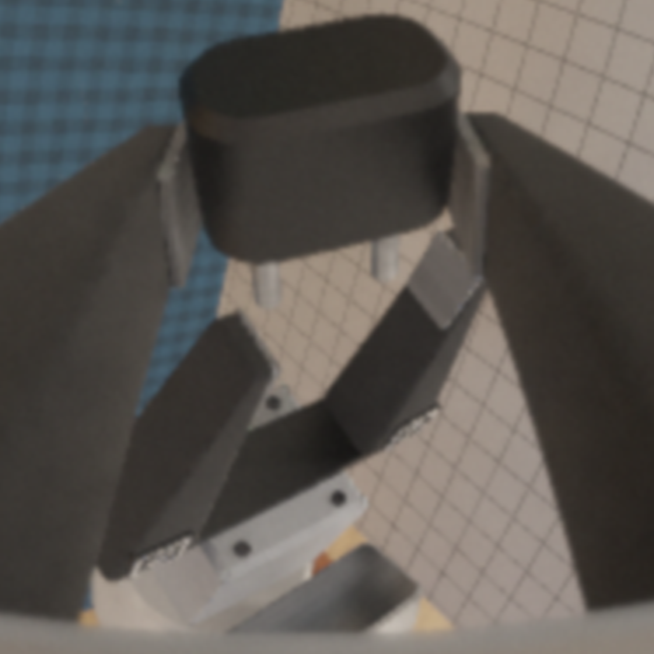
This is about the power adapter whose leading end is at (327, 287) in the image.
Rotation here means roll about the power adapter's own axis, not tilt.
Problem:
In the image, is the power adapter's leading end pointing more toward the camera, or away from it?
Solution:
Away

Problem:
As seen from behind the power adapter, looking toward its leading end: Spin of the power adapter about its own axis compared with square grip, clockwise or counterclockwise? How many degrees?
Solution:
Counterclockwise, 15°

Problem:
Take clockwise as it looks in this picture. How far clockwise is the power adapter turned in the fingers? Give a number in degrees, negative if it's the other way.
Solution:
-15
